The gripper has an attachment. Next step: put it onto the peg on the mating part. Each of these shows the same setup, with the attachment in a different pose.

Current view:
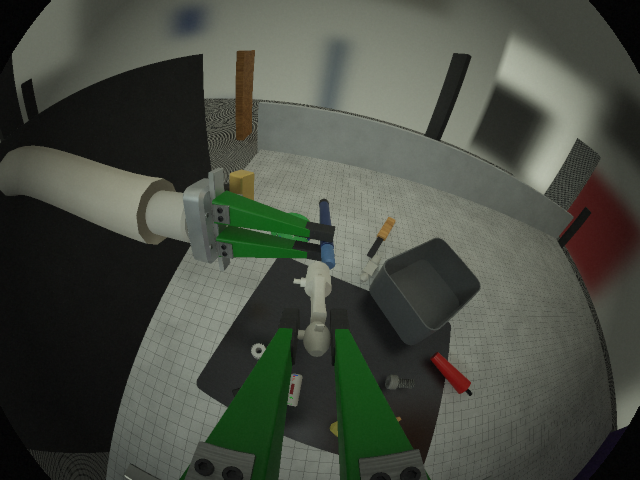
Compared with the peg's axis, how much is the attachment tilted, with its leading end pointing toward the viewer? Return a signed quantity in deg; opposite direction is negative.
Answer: -1

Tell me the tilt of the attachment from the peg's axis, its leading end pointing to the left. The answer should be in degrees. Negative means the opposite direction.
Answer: -1

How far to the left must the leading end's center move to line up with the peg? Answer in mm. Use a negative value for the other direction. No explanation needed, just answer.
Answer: -8

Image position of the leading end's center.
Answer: (318, 270)

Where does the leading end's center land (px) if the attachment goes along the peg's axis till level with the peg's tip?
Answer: (318, 267)

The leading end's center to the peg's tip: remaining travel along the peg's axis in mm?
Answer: 4 mm

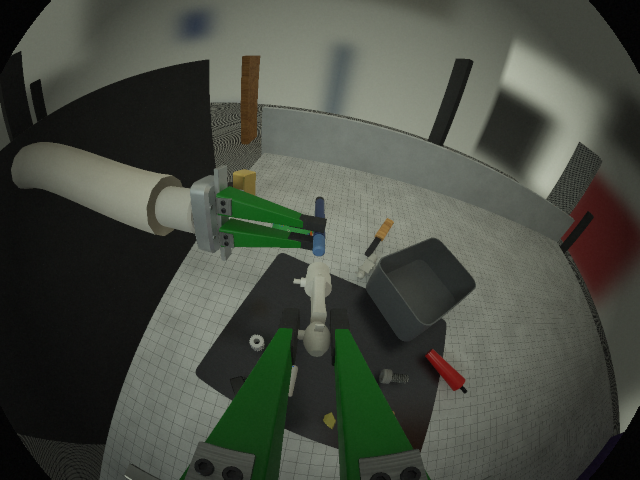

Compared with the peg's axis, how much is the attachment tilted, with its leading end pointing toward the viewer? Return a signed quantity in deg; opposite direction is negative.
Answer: 0

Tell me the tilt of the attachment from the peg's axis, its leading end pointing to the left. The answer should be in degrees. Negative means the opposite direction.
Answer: 0

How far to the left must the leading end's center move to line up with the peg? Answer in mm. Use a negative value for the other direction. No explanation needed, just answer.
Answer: 0

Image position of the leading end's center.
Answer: (318, 270)

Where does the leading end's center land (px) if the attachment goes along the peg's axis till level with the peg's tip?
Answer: (318, 252)

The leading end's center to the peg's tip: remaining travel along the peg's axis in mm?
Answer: 24 mm

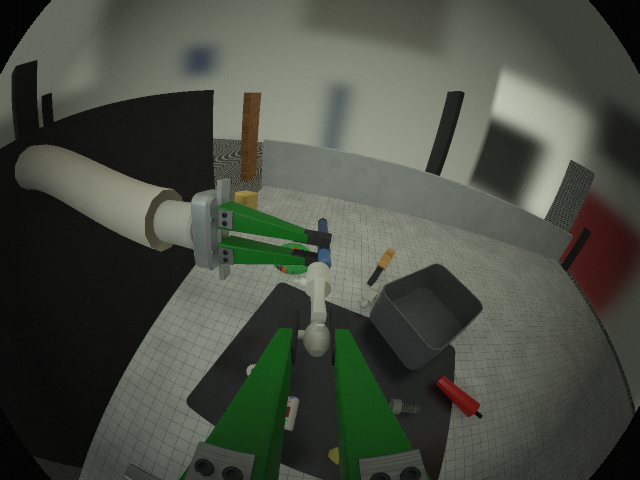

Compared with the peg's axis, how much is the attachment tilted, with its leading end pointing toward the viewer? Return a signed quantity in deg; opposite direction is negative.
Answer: 10

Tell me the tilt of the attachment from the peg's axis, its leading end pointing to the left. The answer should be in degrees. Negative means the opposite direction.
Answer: -1

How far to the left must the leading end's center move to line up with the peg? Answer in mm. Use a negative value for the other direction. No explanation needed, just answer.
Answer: -5

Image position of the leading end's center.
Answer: (318, 270)

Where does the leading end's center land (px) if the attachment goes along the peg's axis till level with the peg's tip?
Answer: (318, 265)

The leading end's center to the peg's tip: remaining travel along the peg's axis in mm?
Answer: 9 mm

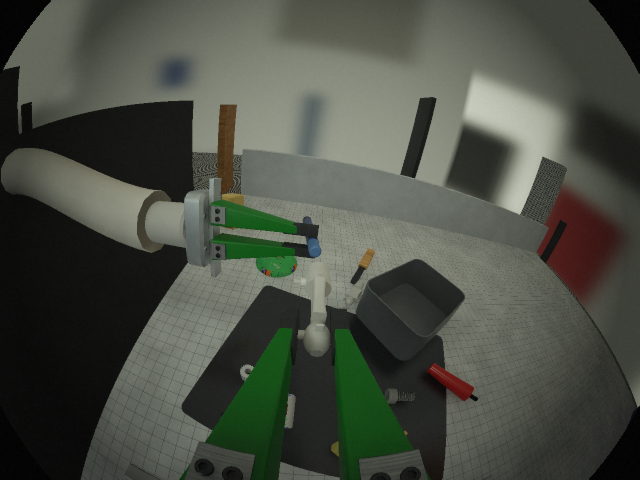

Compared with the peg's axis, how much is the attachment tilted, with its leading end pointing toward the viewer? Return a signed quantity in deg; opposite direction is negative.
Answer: 11

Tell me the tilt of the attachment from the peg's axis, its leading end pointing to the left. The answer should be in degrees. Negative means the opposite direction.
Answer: -10

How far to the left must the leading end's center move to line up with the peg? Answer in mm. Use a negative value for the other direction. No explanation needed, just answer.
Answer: -1

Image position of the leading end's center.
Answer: (318, 270)

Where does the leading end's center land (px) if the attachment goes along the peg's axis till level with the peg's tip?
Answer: (315, 257)

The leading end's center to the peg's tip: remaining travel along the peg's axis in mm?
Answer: 25 mm

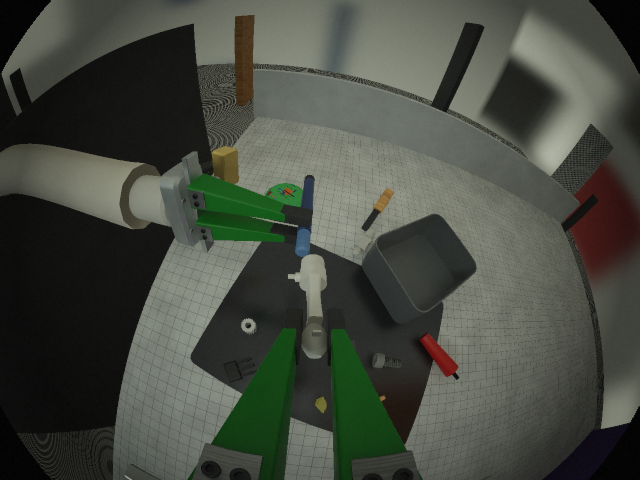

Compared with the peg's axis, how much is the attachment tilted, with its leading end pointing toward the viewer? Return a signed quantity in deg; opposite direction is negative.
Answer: 0

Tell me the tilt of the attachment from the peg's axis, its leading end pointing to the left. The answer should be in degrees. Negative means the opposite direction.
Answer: 3

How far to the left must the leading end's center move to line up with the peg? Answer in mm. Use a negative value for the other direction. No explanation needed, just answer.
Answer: 8

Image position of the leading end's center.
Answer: (312, 262)

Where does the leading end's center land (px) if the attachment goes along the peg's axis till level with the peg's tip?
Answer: (312, 256)

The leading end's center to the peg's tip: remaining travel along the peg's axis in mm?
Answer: 5 mm

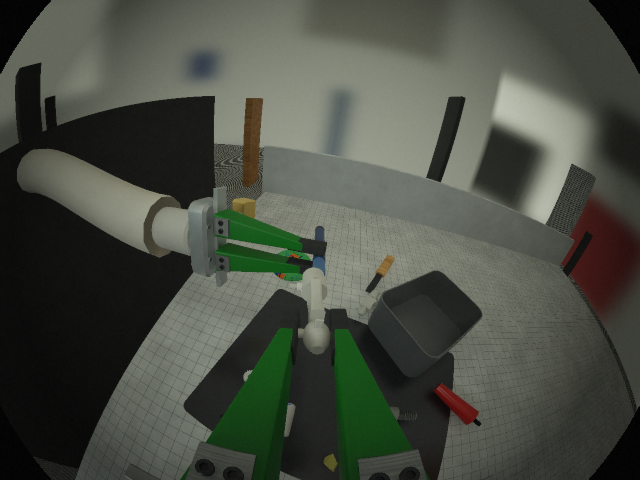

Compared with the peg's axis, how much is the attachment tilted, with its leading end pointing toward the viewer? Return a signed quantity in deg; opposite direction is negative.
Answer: 4

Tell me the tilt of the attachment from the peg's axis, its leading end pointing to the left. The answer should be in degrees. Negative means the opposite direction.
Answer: 4

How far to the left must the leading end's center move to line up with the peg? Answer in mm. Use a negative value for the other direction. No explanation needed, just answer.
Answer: -4

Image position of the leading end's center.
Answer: (313, 276)

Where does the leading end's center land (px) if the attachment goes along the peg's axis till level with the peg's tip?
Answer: (313, 273)

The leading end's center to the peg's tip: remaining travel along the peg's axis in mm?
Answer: 5 mm

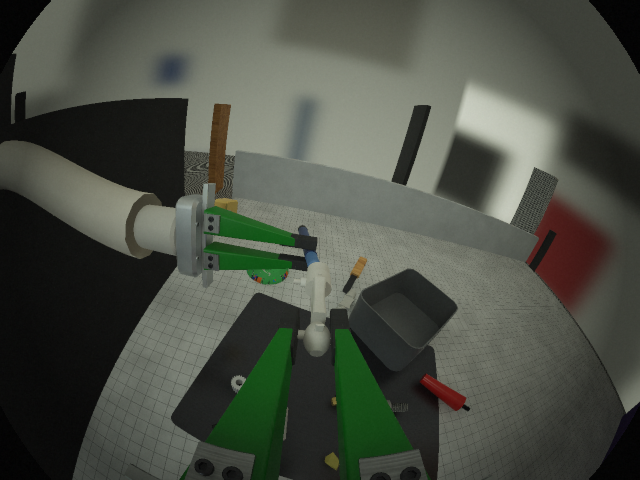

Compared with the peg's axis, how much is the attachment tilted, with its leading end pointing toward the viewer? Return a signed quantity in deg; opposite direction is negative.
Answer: 11

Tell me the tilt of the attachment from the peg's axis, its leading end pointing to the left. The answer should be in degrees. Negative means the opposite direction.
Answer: -13

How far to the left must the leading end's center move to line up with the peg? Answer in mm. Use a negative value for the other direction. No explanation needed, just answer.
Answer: 2

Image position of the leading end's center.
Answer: (318, 270)

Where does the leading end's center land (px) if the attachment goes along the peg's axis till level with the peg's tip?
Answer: (316, 263)

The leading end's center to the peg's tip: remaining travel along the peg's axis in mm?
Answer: 13 mm

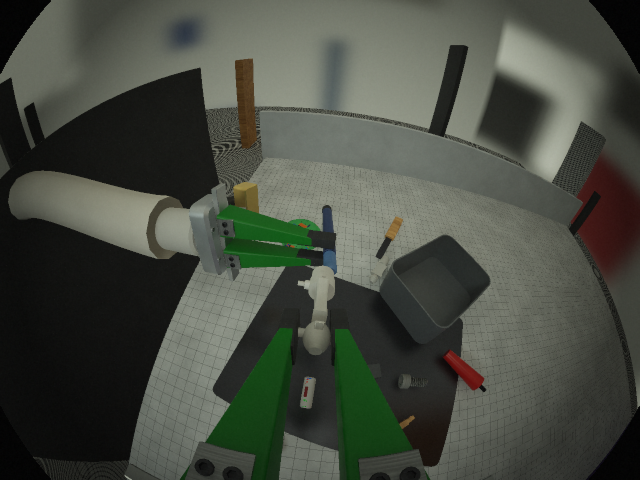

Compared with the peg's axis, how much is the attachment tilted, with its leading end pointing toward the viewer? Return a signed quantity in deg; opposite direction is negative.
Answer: -6

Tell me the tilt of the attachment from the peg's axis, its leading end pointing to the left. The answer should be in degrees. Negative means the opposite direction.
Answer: -4

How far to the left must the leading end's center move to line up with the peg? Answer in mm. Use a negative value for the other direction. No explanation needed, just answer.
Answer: -6

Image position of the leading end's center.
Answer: (323, 274)

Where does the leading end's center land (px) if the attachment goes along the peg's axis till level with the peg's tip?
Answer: (323, 269)

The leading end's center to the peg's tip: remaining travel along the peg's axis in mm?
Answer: 6 mm
